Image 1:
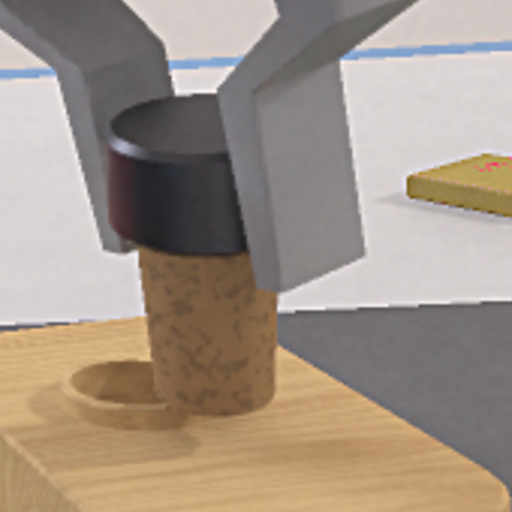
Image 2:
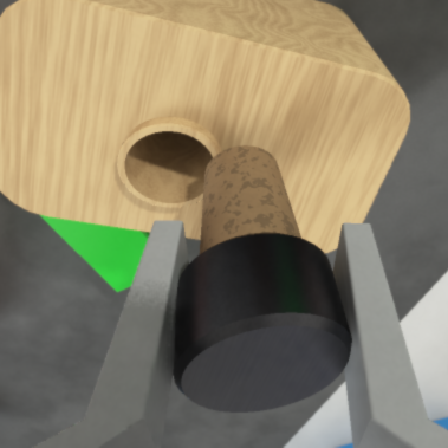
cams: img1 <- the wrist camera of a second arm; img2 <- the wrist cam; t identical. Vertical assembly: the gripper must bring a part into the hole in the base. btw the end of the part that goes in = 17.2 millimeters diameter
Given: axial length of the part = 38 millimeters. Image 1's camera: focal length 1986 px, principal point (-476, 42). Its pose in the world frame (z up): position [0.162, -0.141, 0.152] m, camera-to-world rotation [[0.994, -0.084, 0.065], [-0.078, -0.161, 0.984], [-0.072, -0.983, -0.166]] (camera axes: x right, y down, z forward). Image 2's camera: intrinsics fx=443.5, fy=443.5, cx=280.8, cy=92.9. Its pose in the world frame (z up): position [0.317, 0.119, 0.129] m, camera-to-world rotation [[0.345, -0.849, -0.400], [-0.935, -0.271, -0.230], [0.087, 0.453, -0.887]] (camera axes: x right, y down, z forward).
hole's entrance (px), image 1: (137, 382)
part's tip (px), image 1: (214, 390)
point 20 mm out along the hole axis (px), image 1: (134, 242)
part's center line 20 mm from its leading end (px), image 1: (207, 250)
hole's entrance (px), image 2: (170, 168)
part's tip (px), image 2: (242, 174)
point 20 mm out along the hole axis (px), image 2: (154, 242)
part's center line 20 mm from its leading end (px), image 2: (252, 259)
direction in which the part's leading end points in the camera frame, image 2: [-0.16, -0.55, 0.82]
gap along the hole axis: 3 mm
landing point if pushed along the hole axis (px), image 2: (242, 164)
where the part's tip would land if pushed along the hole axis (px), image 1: (215, 412)
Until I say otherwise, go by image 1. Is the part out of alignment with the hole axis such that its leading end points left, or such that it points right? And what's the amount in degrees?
right, 2°
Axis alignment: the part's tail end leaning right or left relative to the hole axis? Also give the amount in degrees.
left, 2°
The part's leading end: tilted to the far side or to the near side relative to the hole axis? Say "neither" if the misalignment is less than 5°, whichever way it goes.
far side
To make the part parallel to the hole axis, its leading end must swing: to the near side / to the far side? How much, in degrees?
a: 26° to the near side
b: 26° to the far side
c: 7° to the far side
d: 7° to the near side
d
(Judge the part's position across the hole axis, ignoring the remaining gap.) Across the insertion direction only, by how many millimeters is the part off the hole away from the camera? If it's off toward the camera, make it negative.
-11 mm
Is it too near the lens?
Yes
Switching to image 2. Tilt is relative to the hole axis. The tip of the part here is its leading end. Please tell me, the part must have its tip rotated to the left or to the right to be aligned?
To the right.
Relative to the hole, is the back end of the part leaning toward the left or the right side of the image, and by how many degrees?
Toward the right side, 5 degrees
